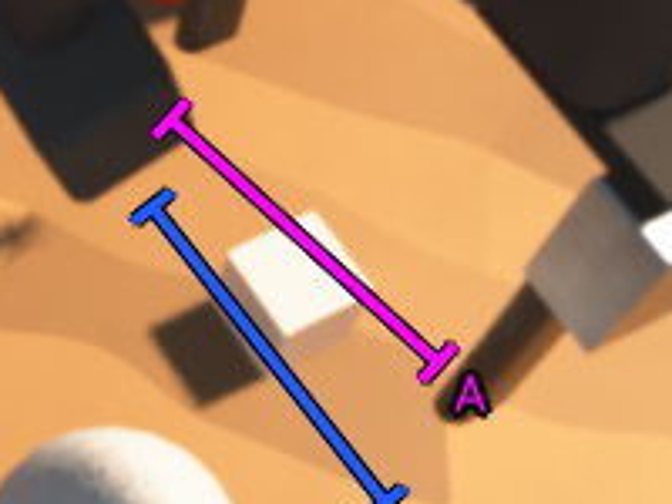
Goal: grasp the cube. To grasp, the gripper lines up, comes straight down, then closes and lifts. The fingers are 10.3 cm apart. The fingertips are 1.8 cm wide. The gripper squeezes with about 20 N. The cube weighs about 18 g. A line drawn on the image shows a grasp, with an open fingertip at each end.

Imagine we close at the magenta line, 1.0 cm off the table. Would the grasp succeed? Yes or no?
No
